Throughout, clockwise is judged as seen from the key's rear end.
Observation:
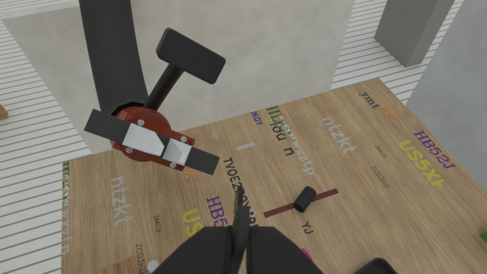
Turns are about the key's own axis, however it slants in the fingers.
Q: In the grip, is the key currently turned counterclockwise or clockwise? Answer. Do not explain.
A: clockwise
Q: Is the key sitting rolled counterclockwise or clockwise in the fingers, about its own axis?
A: clockwise
